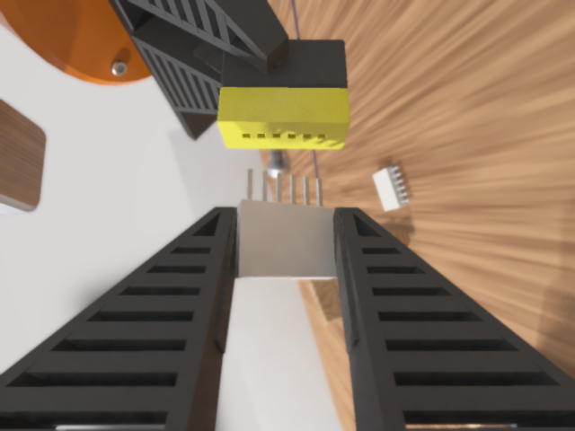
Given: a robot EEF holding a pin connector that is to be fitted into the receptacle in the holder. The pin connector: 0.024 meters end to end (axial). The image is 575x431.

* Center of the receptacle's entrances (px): [284, 136]
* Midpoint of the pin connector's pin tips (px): [285, 174]
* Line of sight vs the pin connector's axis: 67 degrees
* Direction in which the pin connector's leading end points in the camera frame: [-0.02, -0.96, 0.28]
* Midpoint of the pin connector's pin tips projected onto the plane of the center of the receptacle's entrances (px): [286, 146]
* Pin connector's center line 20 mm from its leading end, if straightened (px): [285, 258]
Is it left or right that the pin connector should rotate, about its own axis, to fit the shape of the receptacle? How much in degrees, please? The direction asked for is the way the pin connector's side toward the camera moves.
Left, 20 degrees
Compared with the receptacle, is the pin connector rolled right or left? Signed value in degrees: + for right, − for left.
20
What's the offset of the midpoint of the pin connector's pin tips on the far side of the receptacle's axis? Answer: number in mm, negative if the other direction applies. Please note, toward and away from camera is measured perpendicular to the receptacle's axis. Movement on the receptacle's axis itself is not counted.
5
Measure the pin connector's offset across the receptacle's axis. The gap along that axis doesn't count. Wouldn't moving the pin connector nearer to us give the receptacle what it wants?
Yes
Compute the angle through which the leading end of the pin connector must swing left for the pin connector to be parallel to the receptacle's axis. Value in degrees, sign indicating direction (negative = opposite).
-1
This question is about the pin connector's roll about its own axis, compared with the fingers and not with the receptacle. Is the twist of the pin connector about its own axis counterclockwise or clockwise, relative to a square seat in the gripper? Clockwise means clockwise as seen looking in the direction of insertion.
Clockwise
